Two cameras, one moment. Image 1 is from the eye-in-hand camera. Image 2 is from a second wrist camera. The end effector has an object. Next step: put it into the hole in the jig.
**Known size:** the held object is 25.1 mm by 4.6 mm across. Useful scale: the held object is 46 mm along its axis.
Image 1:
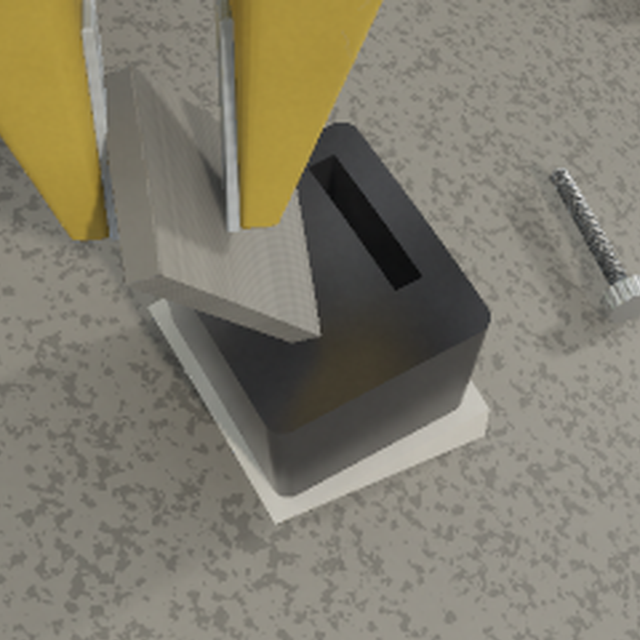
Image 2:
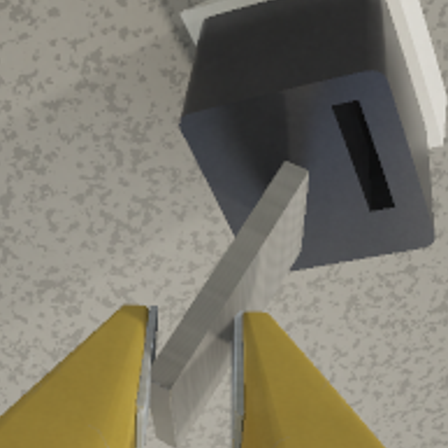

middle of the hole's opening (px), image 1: (364,220)
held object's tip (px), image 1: (293,256)
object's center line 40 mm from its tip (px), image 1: (157,186)
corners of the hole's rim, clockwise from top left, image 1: (307,167), (334,154), (423,277), (395,291)
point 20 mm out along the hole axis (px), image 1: (368,147)
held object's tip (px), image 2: (293,207)
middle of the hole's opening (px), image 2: (364,158)
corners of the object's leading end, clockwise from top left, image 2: (285,159), (309,170), (301,250), (280,240)
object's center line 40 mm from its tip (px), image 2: (182,384)
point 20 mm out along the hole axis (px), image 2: (365,235)
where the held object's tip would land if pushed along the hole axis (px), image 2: (295,186)
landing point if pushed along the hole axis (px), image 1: (294,275)
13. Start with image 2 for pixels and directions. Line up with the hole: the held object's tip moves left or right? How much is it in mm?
right, 13 mm
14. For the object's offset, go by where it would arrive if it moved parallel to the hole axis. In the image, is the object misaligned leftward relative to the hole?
Yes
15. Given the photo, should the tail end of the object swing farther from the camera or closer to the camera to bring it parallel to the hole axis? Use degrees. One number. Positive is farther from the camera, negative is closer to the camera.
-11
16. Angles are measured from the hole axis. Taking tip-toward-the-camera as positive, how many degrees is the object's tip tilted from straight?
11 degrees
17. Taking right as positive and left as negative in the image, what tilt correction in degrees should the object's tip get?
-24°
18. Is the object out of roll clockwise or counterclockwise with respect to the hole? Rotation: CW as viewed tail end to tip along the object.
clockwise
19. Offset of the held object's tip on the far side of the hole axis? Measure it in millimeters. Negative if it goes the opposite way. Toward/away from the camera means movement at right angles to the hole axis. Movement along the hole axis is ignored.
7
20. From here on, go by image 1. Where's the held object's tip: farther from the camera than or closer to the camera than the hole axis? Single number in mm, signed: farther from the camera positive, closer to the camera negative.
-10
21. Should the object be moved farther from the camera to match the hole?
Yes
